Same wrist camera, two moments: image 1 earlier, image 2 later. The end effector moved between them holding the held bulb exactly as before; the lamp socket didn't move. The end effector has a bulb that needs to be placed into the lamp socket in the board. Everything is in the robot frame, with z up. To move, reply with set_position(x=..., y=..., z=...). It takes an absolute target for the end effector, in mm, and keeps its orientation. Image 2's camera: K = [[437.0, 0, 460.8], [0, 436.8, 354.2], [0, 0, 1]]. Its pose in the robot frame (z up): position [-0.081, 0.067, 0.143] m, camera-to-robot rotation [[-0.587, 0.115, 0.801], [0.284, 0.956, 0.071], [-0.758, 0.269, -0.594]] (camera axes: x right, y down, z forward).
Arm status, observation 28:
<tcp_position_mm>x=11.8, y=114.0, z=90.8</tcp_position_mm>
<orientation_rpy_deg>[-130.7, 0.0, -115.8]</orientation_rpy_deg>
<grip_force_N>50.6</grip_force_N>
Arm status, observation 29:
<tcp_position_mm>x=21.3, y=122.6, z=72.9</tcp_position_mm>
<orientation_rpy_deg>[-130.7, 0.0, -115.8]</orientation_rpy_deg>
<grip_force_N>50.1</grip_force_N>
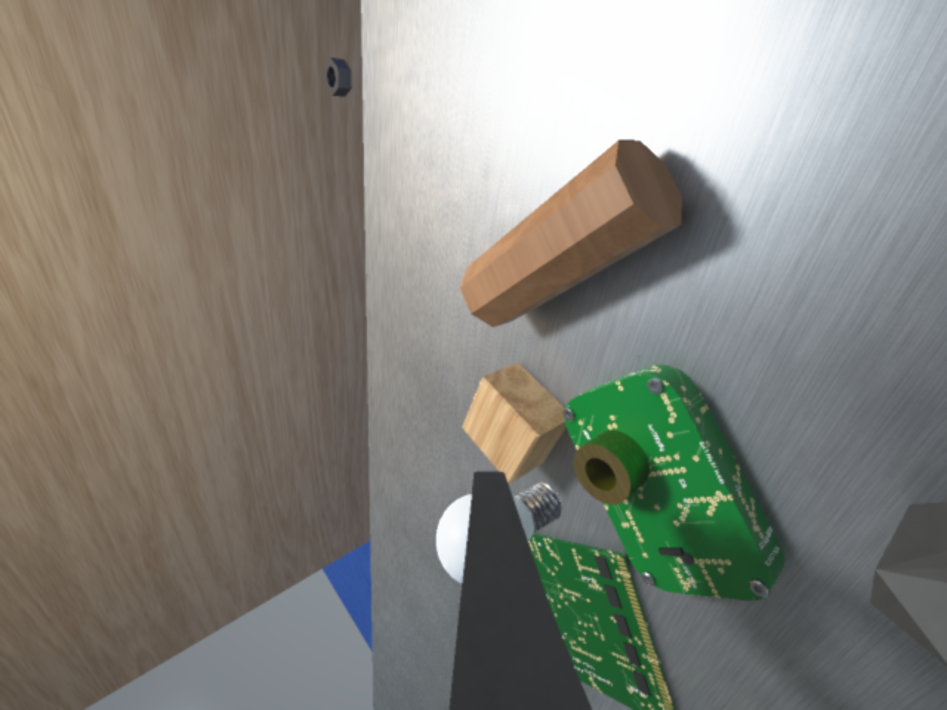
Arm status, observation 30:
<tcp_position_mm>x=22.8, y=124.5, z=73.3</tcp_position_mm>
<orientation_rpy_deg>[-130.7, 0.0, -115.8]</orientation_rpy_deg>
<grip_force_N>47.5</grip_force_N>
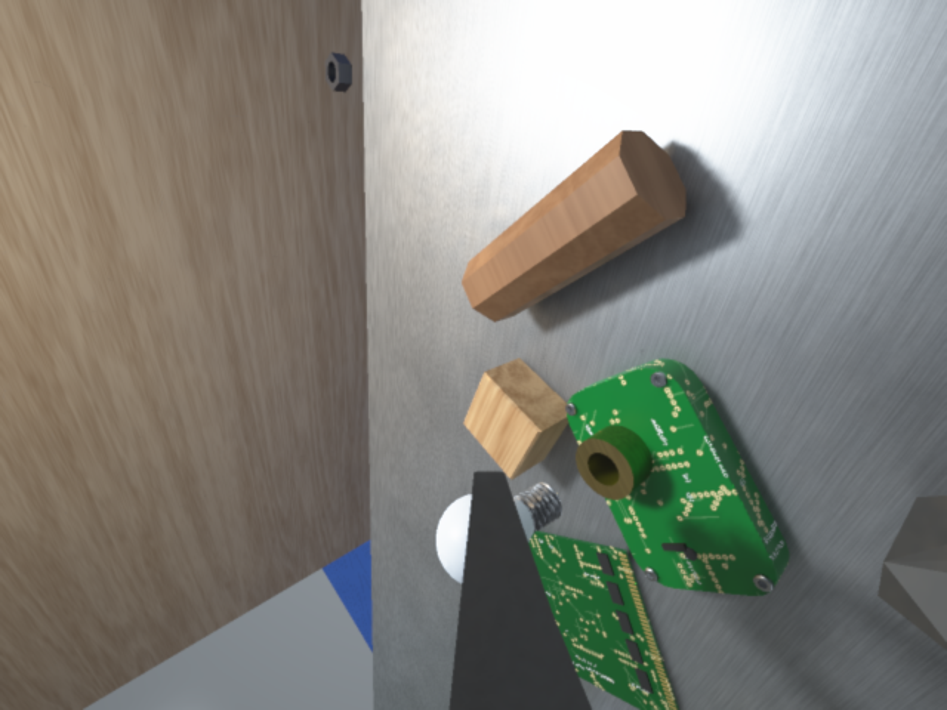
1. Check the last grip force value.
47.5 N

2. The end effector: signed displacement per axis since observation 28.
x=11.0, y=10.5, z=-17.5
